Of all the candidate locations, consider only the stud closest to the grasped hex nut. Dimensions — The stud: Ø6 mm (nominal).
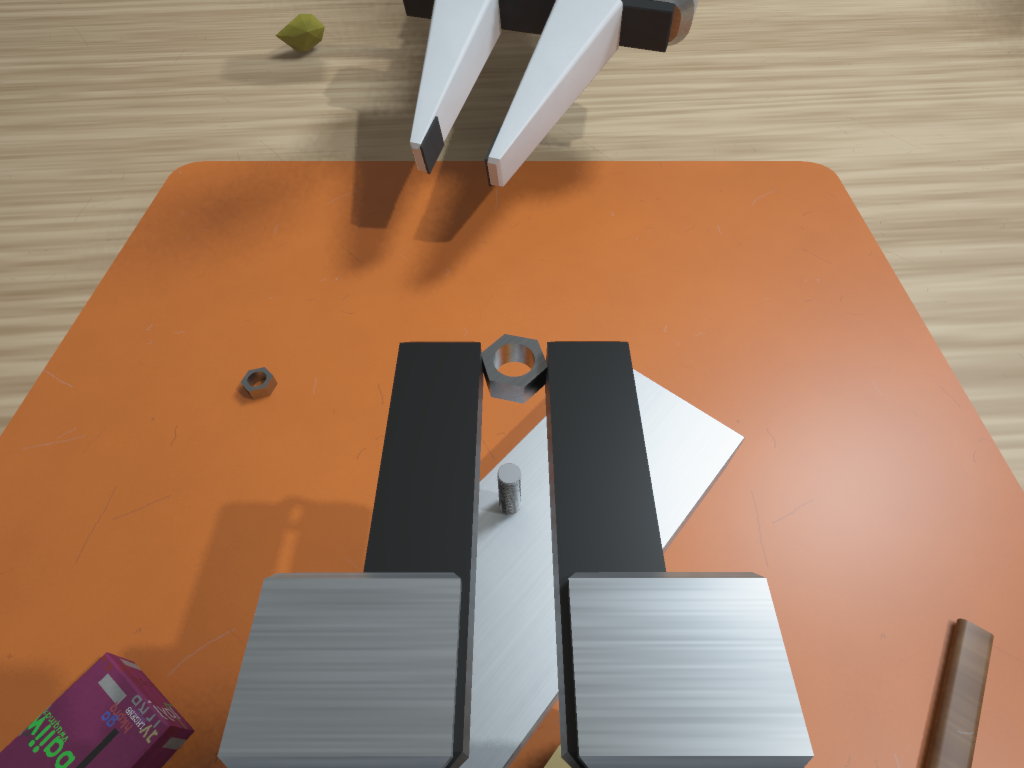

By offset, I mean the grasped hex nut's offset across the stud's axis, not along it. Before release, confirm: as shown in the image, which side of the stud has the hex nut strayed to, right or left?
Right
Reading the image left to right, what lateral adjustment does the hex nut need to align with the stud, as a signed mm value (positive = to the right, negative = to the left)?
-1.2 mm
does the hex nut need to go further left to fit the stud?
yes
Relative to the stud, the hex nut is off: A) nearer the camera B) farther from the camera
A
